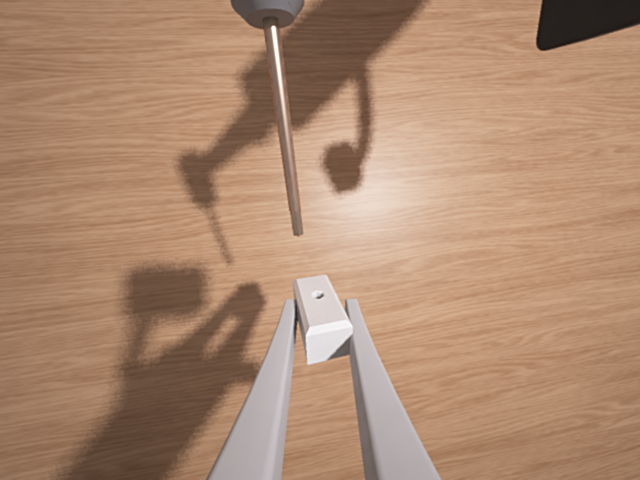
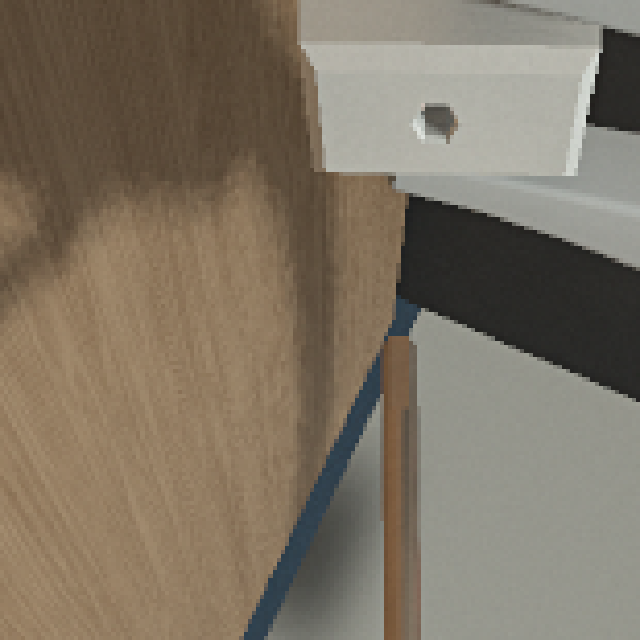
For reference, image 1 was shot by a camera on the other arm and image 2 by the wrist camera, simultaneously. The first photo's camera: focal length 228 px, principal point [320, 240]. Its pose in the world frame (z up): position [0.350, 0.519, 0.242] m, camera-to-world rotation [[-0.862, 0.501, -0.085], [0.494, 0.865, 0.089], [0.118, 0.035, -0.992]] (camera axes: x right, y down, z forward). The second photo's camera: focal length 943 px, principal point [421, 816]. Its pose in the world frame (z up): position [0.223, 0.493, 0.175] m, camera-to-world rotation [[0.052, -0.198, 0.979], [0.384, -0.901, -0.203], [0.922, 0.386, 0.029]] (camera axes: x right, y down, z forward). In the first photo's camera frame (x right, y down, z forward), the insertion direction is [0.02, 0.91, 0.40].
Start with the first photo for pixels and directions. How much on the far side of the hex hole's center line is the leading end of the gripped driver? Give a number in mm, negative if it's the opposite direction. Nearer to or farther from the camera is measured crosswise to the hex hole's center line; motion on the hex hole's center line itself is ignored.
+3.2
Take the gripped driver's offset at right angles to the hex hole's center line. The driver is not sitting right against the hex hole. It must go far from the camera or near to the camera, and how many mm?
Near to the camera, by 3.2 mm.
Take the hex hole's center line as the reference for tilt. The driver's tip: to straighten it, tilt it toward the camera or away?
Toward, by 2°.
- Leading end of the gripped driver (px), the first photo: [298, 234]
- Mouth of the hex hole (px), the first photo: [318, 294]
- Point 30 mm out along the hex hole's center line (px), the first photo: [315, 228]
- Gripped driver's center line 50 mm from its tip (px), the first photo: [278, 79]
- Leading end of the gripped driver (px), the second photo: [399, 344]
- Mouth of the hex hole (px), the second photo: [435, 124]
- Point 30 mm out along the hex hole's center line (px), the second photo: [435, 332]
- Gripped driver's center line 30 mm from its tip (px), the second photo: [402, 572]
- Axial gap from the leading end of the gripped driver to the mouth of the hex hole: 26.7 mm
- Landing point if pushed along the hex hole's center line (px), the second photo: [401, 167]
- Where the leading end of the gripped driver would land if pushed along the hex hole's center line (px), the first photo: [302, 291]
